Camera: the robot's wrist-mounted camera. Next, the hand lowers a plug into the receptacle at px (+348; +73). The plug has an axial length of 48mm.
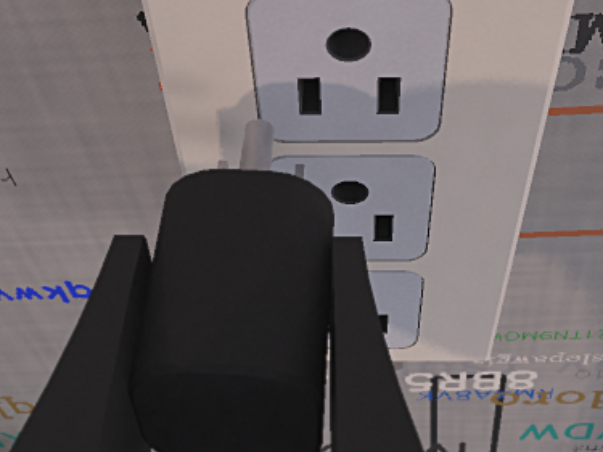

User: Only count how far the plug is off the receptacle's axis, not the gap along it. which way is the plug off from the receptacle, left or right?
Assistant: left
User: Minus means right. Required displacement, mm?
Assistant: -13.4 mm
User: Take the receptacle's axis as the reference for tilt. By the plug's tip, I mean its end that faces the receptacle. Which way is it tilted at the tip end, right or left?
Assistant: right
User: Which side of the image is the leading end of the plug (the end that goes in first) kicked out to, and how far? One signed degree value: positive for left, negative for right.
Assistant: -2°
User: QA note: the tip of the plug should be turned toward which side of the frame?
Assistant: Left
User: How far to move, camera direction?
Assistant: 12.1 mm toward the camera.
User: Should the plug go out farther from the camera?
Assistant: No
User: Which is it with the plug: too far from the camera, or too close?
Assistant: Too far from the camera, 12.1 mm.
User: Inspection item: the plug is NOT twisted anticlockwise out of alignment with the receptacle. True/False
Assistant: True
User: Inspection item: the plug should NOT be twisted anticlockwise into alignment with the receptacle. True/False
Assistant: False
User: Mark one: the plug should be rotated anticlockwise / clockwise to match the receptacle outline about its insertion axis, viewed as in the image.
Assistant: anticlockwise
